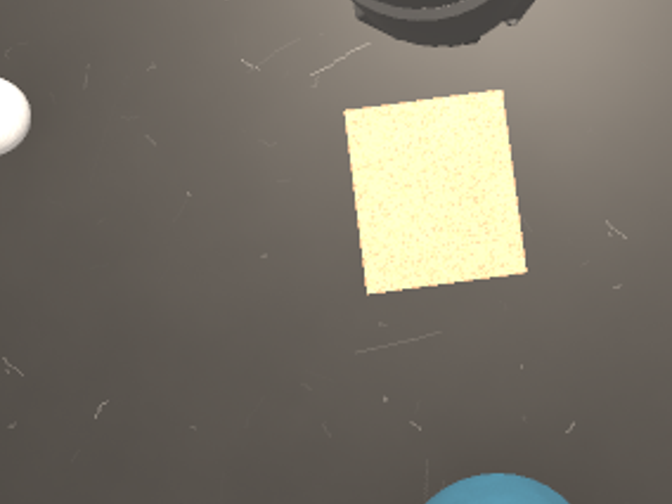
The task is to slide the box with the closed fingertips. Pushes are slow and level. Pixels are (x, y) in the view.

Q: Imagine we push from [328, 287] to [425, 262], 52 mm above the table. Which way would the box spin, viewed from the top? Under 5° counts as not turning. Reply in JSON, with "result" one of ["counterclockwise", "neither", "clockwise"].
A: {"result": "counterclockwise"}
